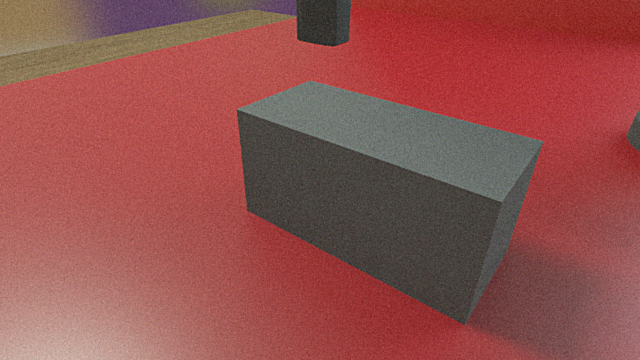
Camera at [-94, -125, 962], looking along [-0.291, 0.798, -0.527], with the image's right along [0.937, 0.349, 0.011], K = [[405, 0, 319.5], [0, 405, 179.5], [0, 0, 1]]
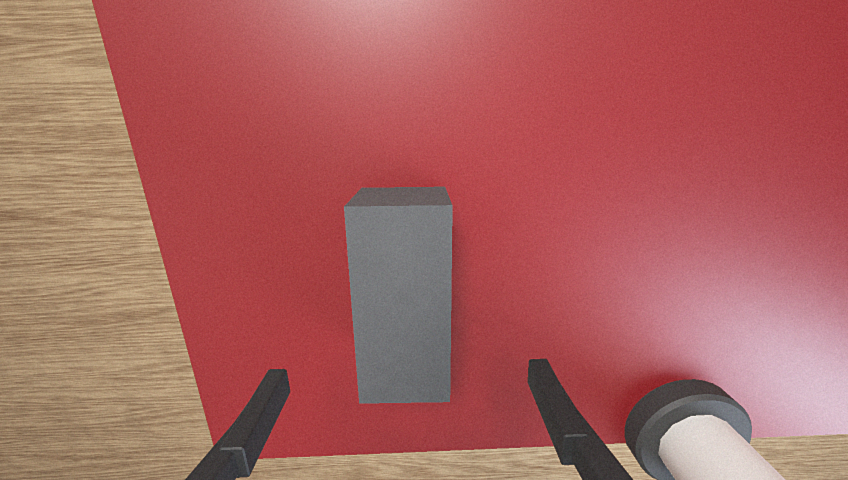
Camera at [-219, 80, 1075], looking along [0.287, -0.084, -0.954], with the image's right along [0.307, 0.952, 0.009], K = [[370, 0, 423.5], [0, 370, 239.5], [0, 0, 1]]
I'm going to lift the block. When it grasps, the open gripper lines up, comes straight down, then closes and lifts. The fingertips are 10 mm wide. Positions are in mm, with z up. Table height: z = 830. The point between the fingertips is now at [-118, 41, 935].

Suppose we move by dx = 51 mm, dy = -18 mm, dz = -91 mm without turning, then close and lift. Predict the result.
It's held firmly, and lifts cleanly.
